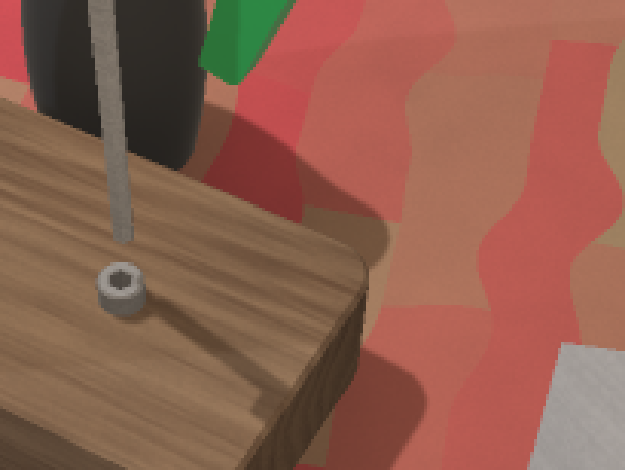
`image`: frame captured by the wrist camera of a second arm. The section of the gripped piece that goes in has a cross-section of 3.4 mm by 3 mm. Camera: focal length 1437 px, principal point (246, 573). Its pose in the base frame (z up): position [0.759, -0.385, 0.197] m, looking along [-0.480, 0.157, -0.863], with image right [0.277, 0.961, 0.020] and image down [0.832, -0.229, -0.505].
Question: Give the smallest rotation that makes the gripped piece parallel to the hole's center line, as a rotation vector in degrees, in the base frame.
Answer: [-1, -1, 0]
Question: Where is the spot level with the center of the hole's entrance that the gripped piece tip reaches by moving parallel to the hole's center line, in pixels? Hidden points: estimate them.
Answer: (125, 266)
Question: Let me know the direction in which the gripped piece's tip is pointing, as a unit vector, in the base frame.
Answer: [-0.02, 0.02, -1.00]
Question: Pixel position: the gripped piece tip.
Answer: (123, 236)
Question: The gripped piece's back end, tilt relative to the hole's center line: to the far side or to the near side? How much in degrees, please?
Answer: 1° to the near side
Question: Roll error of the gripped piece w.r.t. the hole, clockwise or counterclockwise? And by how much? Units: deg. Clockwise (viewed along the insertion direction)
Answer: Hard to tell from this view: probably between 11° clockwise and 30° counterclockwise. A closer look or another angle would help.
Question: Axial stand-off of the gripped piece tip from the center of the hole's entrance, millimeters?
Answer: 6.6 mm
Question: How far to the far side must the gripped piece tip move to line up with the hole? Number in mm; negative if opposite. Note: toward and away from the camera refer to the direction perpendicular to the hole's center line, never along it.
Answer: -2.4
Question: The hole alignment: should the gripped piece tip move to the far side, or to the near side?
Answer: Near side
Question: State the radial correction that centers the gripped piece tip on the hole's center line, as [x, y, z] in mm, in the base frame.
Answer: [2.2, -1.4, 0.0]
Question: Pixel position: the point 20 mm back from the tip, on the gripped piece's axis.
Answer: (113, 134)
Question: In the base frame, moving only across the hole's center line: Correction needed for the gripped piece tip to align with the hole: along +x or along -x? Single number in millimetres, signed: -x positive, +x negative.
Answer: -2.2
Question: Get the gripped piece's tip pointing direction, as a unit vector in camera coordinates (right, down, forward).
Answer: [-0.01, 0.48, 0.88]
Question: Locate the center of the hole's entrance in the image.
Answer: (120, 279)
